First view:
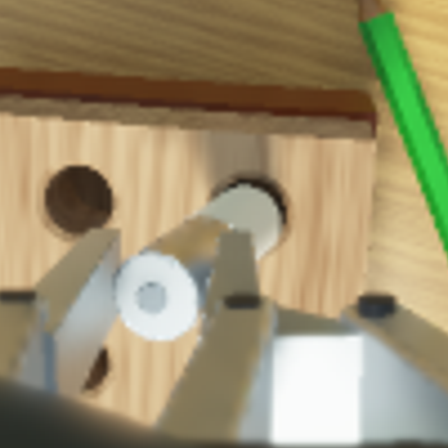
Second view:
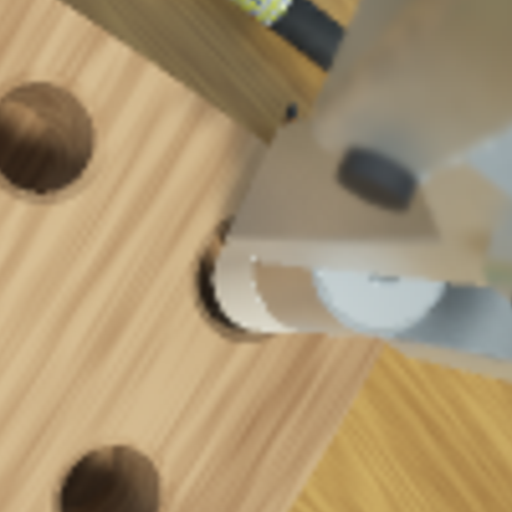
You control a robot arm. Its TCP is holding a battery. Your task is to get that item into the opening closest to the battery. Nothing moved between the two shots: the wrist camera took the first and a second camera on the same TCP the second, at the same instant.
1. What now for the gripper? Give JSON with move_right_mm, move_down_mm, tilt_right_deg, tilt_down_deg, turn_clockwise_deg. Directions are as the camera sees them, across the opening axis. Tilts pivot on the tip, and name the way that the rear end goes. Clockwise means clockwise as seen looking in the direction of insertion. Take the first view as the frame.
{"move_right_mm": 0.2, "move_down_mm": 0.0, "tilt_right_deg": 12, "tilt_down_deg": -1, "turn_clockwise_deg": 0}
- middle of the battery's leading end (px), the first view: (246, 221)
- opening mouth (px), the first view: (249, 216)
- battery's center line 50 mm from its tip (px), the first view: (153, 297)
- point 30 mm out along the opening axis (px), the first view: (236, 253)
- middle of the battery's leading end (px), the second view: (263, 278)
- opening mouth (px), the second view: (251, 278)
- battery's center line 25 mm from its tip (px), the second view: (312, 270)
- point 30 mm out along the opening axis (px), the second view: (353, 288)
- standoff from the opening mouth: 4.7 mm
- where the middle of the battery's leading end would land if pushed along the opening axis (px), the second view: (249, 277)
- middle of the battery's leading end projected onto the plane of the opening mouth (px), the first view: (248, 215)
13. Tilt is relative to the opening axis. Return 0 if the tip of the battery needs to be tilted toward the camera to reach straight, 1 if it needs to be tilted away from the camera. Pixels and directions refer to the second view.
0
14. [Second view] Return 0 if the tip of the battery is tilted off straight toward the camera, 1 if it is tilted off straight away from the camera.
1
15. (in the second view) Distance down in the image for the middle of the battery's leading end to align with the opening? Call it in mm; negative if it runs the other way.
0.1
